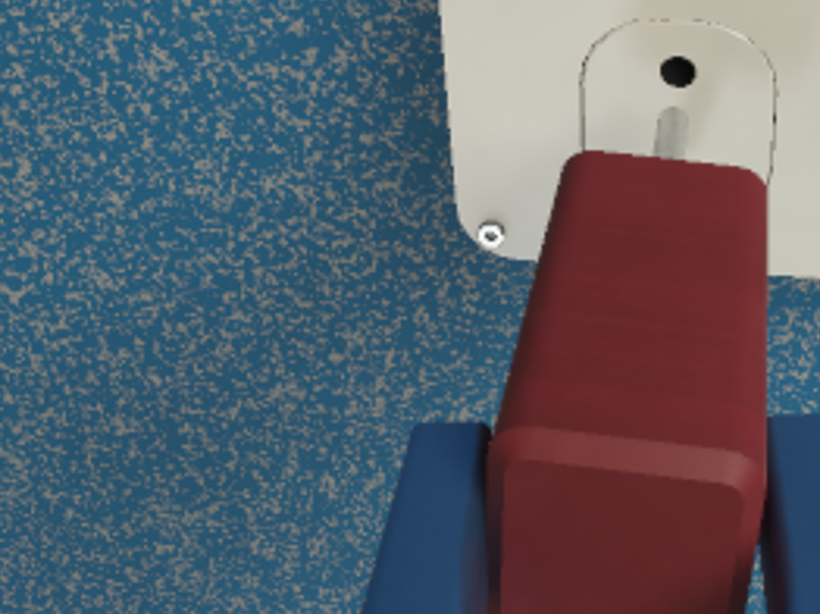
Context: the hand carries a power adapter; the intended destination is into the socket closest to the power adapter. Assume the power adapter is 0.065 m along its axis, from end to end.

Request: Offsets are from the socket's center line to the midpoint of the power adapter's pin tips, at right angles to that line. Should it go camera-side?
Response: Yes.
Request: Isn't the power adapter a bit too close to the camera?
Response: No
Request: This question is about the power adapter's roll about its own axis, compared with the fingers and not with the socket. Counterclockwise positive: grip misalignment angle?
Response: -4.0°
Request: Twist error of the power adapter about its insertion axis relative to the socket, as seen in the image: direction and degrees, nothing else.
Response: clockwise 4.0°
